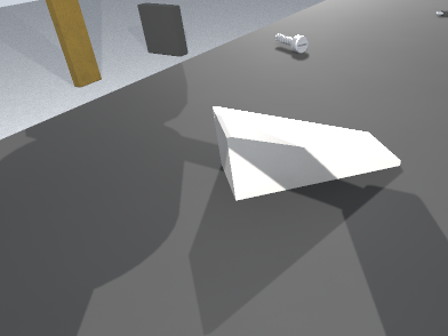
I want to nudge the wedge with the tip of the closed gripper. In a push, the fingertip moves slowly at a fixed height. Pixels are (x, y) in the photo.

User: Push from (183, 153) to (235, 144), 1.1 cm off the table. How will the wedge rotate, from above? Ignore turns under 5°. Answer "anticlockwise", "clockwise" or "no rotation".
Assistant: clockwise
